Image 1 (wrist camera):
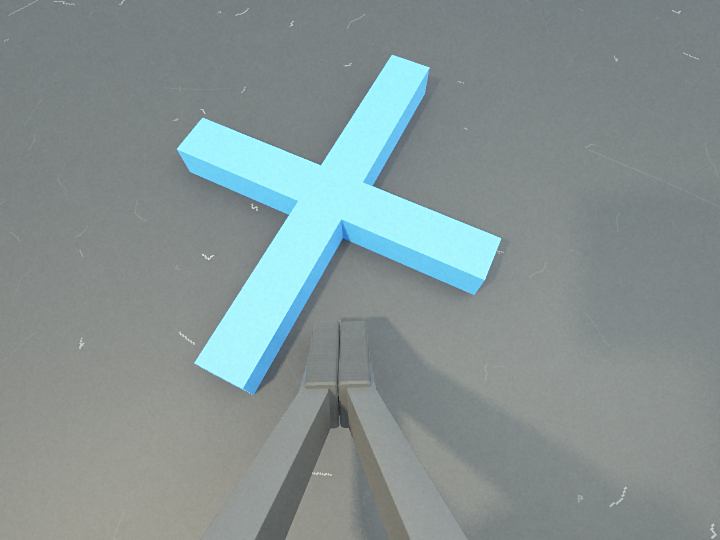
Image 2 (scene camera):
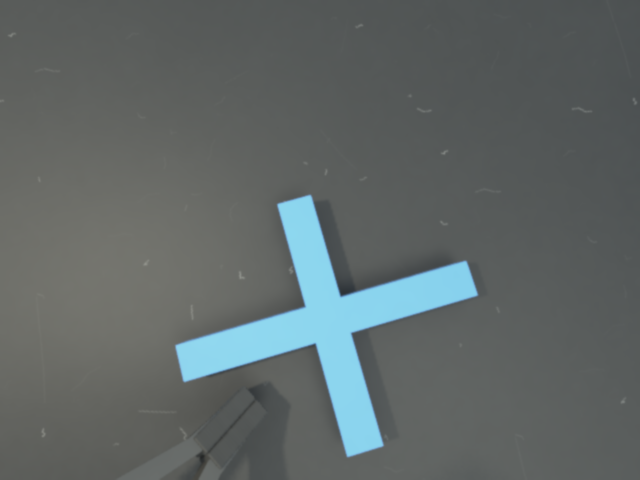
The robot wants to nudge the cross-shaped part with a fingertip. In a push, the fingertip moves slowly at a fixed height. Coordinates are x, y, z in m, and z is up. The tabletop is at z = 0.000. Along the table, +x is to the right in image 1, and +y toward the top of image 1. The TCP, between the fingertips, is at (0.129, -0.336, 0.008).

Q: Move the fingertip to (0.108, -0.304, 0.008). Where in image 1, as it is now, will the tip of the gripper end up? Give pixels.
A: (280, 248)

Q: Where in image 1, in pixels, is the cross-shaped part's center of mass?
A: (332, 202)

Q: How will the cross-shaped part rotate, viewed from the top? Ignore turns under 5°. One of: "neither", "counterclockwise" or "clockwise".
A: clockwise
